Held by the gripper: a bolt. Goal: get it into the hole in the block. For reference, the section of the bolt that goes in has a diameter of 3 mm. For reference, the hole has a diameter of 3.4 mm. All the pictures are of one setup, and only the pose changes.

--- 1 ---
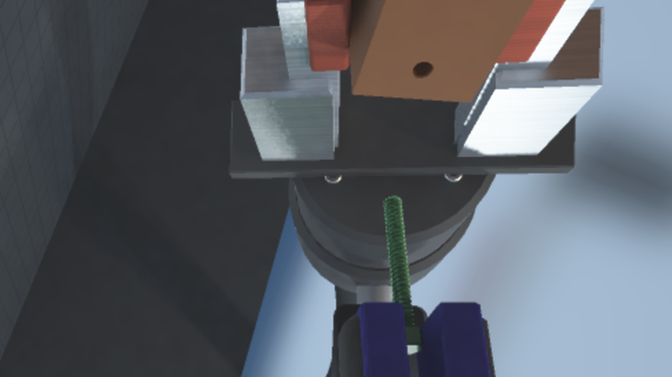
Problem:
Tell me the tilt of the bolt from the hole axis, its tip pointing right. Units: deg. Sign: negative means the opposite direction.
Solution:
-1

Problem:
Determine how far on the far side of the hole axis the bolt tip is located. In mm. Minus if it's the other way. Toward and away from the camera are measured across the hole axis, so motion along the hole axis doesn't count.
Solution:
0.2

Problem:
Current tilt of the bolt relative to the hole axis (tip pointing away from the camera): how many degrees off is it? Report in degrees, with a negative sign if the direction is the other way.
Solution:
-1

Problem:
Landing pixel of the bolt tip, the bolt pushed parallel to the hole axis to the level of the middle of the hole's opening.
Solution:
(381,80)

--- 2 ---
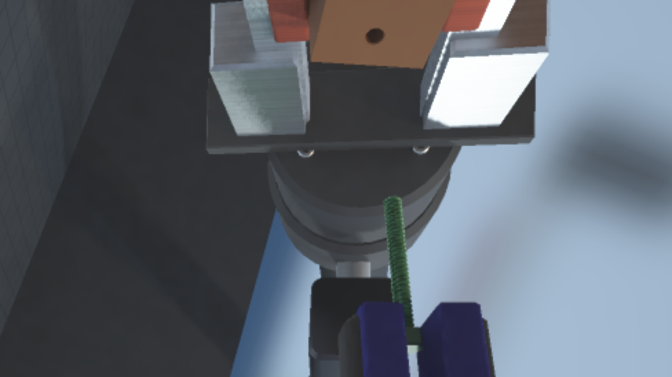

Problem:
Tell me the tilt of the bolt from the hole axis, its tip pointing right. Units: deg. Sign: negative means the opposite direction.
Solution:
0

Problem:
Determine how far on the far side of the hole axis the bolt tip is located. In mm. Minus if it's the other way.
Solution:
-1.0

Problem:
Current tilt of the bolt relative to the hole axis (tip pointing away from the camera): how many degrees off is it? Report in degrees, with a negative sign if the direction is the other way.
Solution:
0

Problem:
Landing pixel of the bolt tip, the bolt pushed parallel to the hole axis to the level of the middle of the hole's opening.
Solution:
(375,31)

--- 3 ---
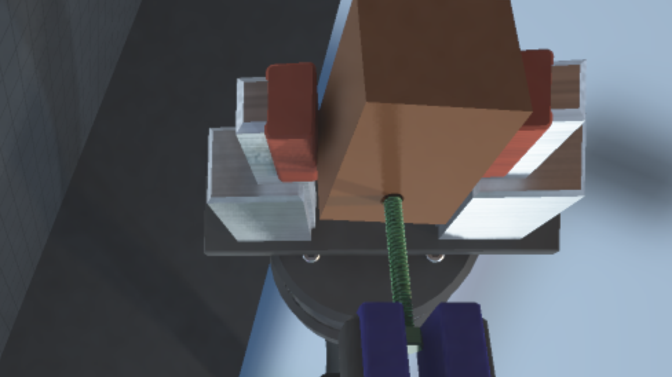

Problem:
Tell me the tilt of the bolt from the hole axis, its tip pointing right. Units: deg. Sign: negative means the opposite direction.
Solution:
0

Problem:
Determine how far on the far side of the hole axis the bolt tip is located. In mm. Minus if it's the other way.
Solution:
0.0

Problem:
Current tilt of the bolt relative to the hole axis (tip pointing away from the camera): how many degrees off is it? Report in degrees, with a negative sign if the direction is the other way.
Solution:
0

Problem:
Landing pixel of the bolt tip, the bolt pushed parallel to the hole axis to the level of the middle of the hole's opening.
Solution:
(392,199)
